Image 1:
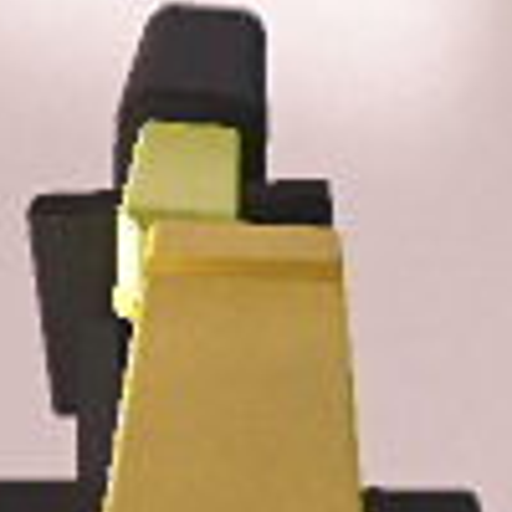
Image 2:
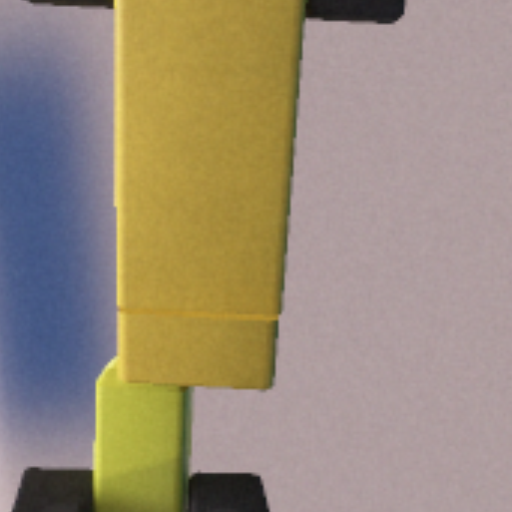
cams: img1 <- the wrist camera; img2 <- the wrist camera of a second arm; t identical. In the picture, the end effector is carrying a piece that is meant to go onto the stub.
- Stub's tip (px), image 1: (174, 272)
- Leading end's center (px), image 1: (243, 310)
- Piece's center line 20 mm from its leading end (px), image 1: (240, 400)
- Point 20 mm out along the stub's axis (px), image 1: (165, 337)
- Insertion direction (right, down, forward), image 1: [-0.05, -0.45, 0.89]
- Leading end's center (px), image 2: (199, 358)
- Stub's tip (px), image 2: (146, 362)
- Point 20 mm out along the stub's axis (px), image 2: (151, 205)
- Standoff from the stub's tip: 2 mm
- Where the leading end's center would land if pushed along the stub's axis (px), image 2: (199, 372)
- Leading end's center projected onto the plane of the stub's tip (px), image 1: (244, 305)
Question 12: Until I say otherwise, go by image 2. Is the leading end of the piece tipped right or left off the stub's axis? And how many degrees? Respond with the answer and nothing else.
1° right
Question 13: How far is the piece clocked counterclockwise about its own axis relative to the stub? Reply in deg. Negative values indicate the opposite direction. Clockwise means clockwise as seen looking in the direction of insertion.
2
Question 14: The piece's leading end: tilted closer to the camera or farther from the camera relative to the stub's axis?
Farther
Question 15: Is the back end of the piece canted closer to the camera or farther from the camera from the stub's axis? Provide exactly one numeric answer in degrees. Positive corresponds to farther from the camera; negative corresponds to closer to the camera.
-6
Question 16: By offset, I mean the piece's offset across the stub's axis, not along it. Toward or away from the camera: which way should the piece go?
Away from the camera
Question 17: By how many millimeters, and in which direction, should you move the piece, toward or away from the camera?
4 mm away from the camera
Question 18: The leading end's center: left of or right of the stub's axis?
Right
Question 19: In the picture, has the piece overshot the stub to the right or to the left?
It has overshot to the right.
